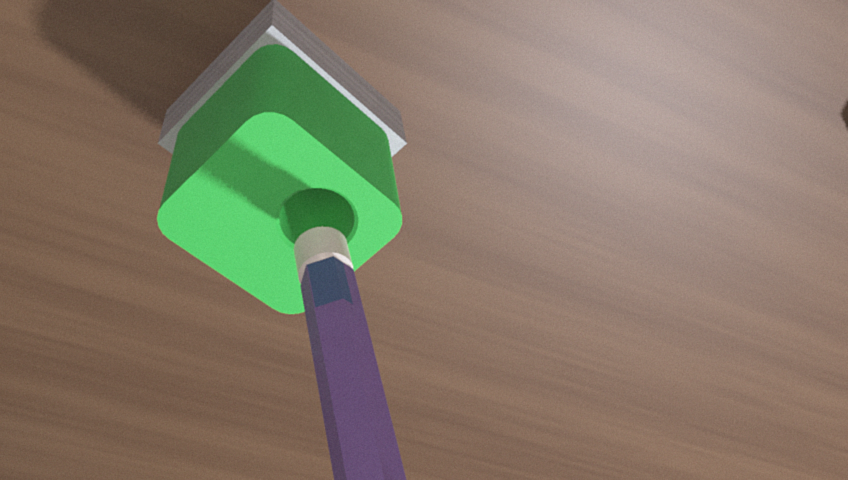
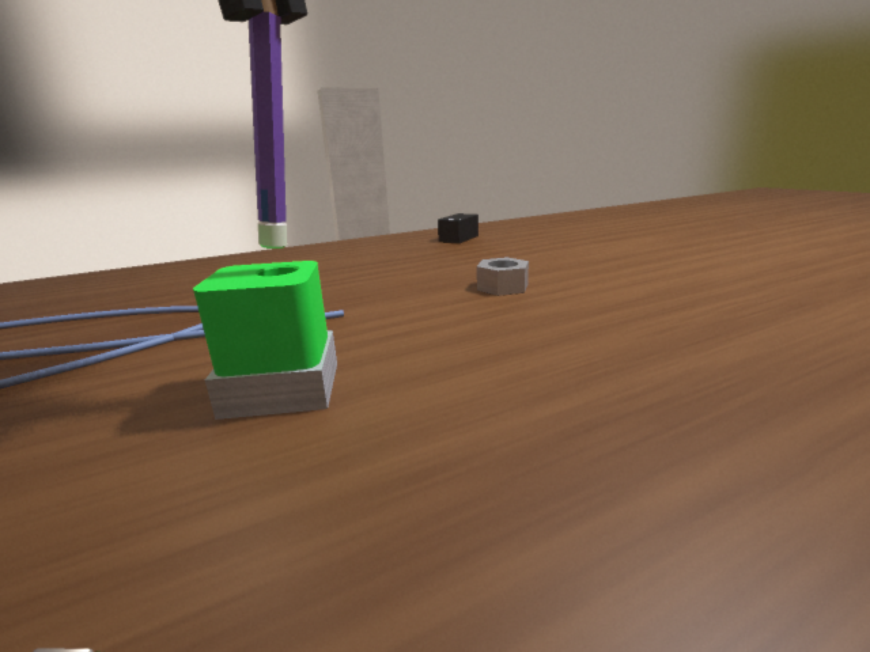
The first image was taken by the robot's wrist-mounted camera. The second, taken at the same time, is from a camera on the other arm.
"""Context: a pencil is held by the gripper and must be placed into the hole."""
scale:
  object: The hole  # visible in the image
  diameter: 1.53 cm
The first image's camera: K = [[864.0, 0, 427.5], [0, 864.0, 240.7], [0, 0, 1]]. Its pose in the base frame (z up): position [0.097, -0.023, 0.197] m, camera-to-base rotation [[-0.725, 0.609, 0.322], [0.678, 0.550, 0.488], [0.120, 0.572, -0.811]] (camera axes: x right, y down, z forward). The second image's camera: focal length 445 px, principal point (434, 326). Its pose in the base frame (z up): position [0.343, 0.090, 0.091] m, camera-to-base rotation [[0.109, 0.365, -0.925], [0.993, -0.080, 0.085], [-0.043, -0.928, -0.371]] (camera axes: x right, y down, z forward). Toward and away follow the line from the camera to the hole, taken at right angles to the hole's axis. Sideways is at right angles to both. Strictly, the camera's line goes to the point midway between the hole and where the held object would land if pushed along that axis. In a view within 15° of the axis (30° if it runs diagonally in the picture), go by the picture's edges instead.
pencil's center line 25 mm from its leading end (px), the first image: (339, 335)
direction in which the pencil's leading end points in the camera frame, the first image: [-0.23, -0.62, 0.75]
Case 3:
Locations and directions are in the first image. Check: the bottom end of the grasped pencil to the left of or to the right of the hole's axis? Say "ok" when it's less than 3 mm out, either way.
ok
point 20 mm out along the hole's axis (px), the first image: (318, 281)
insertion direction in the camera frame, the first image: [-0.12, -0.57, 0.81]
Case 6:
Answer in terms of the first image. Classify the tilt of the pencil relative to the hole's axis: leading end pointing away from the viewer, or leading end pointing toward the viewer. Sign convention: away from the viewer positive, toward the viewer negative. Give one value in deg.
-4
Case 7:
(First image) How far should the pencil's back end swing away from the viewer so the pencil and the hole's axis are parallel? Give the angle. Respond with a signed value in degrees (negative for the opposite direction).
-4
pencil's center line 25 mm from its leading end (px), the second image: (270, 178)
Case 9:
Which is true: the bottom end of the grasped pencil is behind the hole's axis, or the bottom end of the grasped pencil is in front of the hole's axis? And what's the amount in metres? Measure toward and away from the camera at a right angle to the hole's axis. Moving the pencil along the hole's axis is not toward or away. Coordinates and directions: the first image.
0.0008 m in front
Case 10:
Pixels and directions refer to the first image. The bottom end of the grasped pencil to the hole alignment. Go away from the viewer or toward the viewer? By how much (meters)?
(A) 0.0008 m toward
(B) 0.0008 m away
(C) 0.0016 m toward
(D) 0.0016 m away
B
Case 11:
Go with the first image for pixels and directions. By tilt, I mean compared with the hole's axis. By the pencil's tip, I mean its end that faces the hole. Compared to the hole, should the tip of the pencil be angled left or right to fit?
Right.
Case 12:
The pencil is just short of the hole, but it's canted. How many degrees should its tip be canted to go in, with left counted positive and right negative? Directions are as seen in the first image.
-6°
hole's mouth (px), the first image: (317, 221)
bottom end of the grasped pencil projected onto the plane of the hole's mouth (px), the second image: (277, 270)
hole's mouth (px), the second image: (277, 270)
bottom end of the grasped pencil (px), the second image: (273, 246)
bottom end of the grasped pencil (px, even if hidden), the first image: (319, 244)
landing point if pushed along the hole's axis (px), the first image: (319, 218)
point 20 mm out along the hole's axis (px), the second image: (268, 218)
